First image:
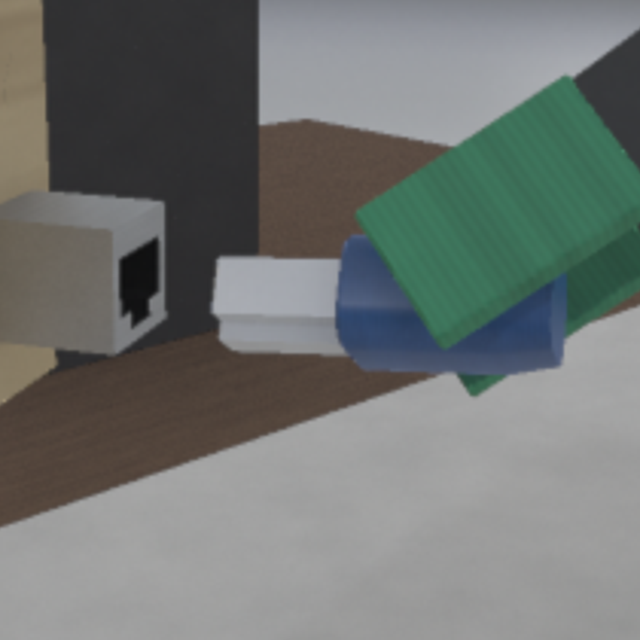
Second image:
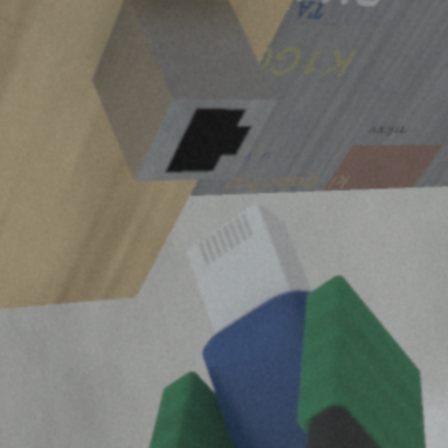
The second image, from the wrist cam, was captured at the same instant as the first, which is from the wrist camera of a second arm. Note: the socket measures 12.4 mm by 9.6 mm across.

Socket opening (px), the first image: (140, 276)
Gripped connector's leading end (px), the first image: (230, 299)
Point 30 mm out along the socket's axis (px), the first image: (382, 300)
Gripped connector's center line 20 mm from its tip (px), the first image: (397, 304)
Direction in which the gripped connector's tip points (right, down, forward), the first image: [-0.97, -0.03, 0.23]
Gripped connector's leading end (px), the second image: (234, 234)
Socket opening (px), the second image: (205, 141)
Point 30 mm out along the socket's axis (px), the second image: (290, 330)
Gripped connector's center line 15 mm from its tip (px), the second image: (270, 329)
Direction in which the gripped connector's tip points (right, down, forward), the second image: [-0.34, -0.86, 0.39]
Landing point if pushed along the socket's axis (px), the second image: (201, 158)
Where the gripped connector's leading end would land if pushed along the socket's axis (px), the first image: (128, 289)
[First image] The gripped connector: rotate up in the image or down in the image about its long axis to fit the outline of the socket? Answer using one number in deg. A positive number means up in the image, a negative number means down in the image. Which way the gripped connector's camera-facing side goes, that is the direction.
-32
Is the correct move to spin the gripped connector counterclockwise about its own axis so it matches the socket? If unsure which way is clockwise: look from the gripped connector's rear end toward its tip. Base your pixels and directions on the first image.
Yes
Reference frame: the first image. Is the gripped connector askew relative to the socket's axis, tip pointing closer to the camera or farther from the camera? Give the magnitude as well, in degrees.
1 deg farther
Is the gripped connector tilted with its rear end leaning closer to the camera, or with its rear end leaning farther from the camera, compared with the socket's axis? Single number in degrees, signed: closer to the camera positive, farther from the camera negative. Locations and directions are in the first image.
1
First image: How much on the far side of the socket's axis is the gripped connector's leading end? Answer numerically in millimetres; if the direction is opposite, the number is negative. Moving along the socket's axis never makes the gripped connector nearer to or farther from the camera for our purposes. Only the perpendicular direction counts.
-3.1
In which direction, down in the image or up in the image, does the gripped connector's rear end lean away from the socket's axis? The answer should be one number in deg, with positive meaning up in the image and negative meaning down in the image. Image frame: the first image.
4
